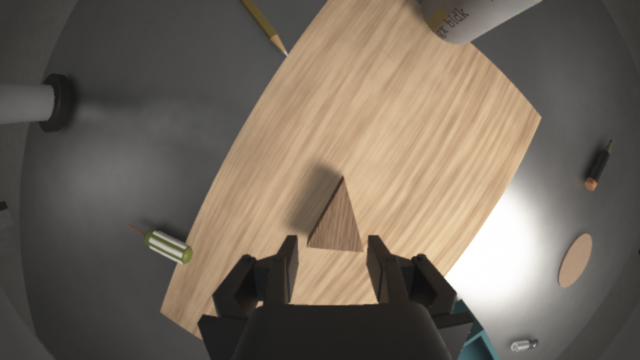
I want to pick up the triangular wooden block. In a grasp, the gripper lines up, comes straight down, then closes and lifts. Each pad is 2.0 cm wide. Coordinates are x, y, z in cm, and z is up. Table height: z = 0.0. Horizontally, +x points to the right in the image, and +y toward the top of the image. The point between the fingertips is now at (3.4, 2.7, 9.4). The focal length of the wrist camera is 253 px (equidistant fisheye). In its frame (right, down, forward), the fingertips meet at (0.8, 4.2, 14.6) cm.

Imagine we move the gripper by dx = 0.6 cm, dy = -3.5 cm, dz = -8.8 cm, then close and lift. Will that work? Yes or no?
No

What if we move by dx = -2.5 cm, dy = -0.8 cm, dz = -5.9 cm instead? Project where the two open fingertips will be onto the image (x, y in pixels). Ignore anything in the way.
(276, 226) and (325, 227)

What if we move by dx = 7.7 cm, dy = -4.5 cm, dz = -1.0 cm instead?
(408, 296) and (457, 290)
